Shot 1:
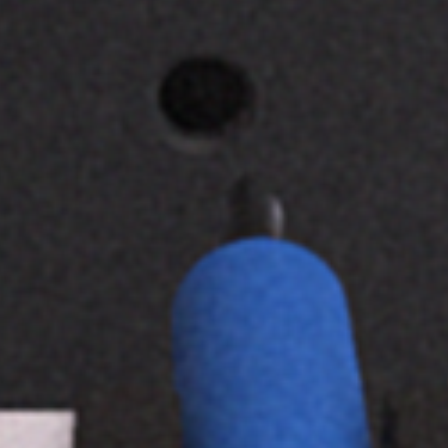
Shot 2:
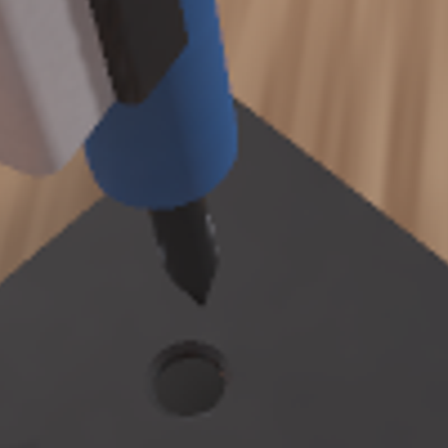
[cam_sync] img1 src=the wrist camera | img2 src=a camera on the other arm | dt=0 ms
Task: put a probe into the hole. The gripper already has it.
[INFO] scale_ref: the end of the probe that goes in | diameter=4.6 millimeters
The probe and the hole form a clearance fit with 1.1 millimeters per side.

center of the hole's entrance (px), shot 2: (188, 380)
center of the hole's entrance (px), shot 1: (201, 103)
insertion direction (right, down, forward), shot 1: [-0.03, -0.57, 0.82]

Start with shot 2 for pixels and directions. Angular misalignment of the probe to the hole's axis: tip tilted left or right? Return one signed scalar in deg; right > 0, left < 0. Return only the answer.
2.9

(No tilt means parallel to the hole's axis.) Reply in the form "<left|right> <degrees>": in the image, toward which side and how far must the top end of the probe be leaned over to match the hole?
right 2.9
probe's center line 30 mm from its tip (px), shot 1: (264, 370)
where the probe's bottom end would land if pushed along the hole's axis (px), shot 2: (210, 362)
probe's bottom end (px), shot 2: (201, 303)
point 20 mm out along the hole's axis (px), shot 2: (168, 269)
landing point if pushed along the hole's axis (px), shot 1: (235, 113)

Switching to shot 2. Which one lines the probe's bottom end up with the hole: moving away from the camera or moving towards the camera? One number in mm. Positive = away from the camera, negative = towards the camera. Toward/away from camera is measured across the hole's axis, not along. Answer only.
-1.4

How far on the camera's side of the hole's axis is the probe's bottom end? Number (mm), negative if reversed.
-1.4
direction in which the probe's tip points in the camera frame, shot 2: [0.01, 0.43, 0.90]
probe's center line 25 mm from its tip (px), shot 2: (158, 128)
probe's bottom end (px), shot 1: (243, 179)
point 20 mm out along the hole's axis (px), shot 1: (213, 224)
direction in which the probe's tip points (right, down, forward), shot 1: [-0.01, -0.52, 0.85]
